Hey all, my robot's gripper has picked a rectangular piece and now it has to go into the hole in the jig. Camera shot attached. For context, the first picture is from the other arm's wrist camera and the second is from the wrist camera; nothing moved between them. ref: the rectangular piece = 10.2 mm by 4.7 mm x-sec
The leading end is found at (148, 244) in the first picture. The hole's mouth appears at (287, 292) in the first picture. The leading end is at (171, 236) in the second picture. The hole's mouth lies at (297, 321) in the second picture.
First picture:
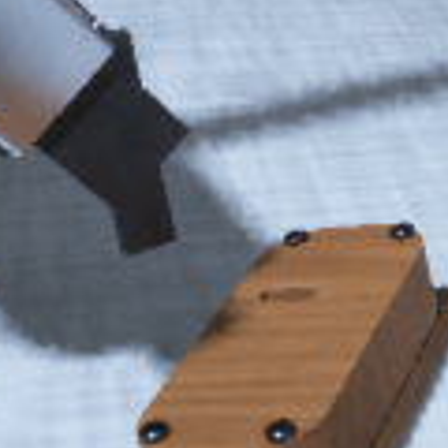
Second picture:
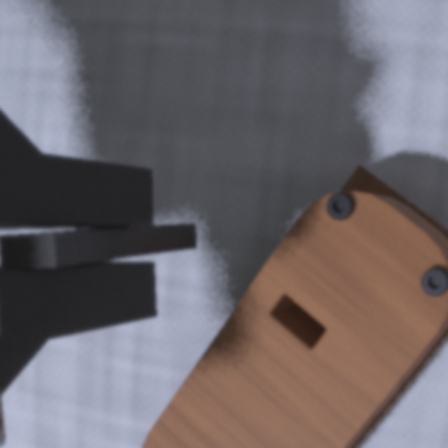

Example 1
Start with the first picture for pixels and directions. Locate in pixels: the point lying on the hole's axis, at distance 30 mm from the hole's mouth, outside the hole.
(249, 138)
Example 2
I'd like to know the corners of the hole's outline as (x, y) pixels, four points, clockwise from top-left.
(265, 287), (319, 284), (310, 298), (256, 300)
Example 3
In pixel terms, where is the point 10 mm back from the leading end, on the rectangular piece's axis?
(136, 195)
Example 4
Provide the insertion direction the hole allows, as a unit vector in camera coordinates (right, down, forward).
[0.17, 0.90, 0.41]
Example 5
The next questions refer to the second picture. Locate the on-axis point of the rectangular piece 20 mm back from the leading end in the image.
(109, 242)
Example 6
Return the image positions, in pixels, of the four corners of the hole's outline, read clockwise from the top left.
(284, 292), (327, 329), (311, 349), (269, 313)
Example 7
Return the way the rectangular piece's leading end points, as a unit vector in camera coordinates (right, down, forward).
[0.34, -0.03, 0.94]
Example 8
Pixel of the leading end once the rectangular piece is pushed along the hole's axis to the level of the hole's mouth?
(201, 236)
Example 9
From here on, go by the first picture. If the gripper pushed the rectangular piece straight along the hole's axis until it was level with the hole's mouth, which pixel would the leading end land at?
(164, 297)
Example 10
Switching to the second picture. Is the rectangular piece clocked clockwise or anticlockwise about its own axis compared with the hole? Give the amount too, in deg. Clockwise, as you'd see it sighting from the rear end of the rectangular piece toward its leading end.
39.3° anticlockwise
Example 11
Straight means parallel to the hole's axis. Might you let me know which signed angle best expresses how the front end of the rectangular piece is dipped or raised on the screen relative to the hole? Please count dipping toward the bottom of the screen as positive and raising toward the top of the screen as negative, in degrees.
-2.3°
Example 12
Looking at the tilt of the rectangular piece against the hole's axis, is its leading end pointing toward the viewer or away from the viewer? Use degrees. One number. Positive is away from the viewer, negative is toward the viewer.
1.4
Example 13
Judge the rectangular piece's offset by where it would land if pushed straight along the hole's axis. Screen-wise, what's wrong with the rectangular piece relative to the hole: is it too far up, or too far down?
It's too far up on the screen.
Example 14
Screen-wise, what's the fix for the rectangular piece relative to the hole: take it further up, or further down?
Take it further down on the screen.
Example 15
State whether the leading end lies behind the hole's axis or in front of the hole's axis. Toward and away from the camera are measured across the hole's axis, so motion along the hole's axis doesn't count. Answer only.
behind
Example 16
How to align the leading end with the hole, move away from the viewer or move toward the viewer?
toward
